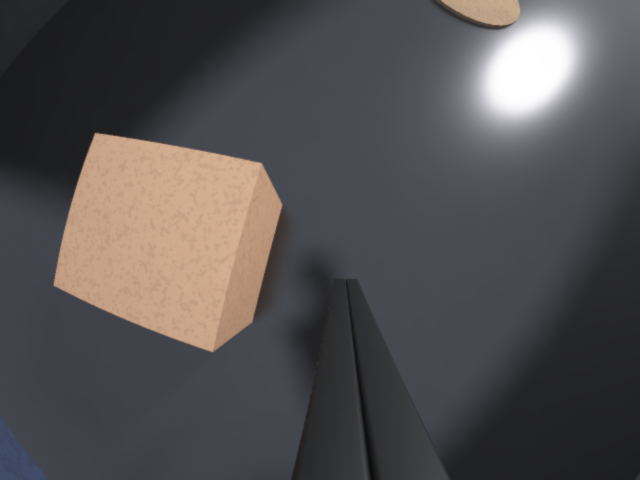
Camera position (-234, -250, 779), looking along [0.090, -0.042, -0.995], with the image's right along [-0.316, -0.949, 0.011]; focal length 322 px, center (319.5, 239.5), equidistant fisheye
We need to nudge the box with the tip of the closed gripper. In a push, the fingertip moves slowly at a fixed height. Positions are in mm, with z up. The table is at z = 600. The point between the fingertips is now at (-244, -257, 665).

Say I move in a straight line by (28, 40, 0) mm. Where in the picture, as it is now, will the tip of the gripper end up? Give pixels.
(214, 253)

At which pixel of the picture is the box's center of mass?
(176, 239)

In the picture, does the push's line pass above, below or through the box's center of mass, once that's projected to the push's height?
Through it

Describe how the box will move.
It slides along with almost no turn.
